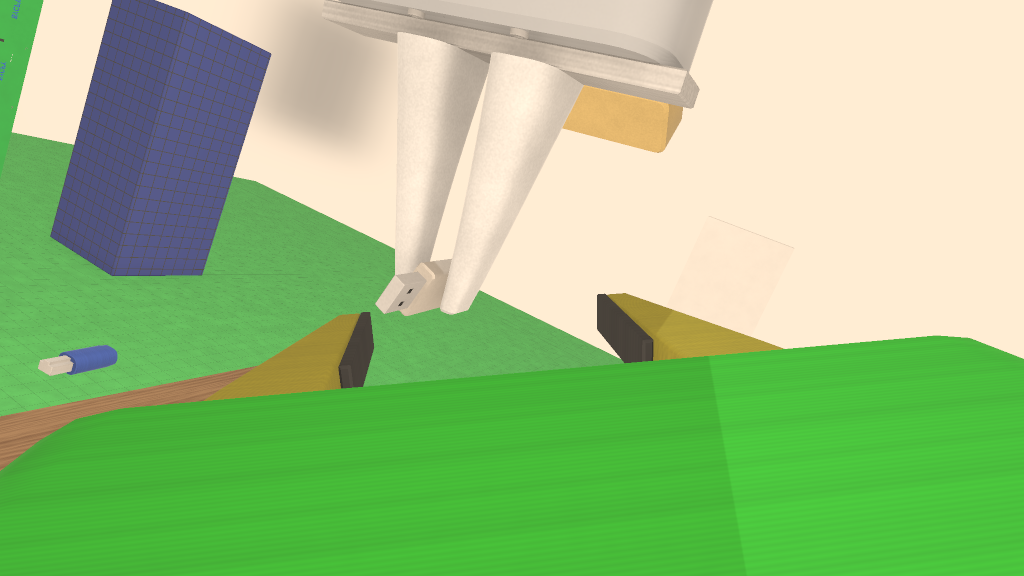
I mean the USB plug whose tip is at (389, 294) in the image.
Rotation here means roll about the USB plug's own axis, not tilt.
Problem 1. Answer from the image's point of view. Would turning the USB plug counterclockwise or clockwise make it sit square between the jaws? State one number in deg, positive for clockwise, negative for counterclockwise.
-22.8
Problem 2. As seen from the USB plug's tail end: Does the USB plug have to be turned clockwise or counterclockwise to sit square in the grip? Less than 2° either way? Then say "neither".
Clockwise
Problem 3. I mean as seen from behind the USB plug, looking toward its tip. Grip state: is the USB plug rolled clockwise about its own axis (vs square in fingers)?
No
